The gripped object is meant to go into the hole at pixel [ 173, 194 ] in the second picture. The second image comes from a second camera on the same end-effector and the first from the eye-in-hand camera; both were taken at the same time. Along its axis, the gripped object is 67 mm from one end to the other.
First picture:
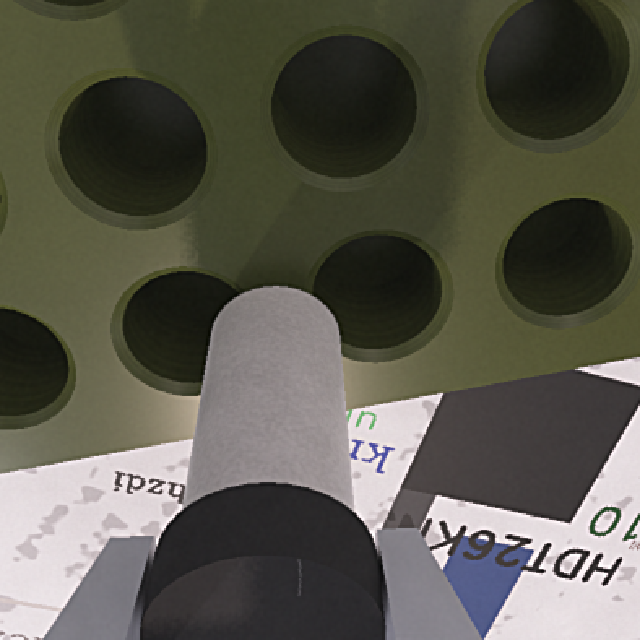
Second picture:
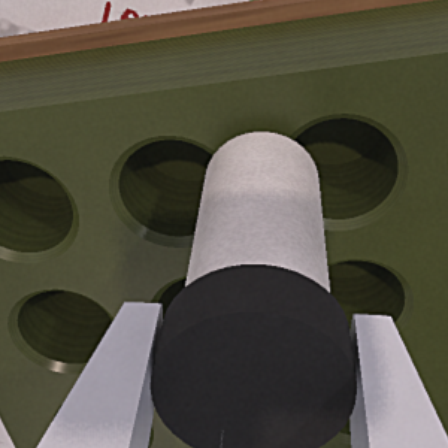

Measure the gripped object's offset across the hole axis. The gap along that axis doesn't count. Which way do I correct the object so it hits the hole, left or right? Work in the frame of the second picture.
left
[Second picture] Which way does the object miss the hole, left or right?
right
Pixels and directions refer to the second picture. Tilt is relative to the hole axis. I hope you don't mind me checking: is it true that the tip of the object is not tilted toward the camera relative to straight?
Yes
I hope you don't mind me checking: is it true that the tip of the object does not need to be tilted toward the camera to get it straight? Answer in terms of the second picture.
No
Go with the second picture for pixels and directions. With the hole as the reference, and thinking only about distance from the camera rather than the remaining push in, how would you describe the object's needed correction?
Further from the camera
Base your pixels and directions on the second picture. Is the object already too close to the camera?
Yes
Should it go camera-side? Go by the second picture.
No.
